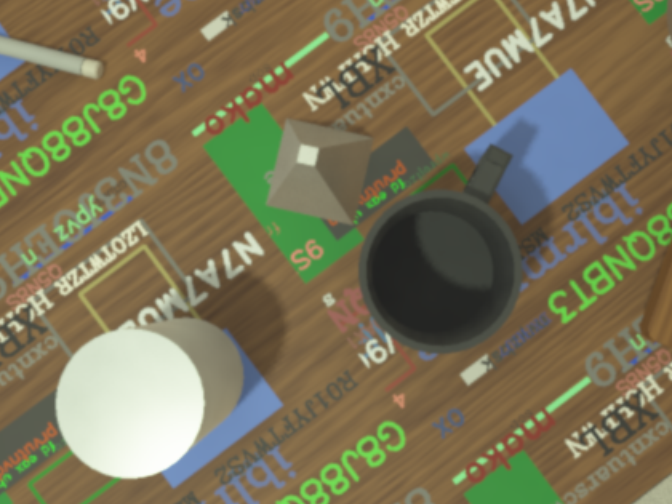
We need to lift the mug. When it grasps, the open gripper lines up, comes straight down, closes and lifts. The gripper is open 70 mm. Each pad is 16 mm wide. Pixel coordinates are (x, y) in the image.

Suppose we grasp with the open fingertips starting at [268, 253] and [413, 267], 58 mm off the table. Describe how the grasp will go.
It's held firmly, and lifts cleanly.
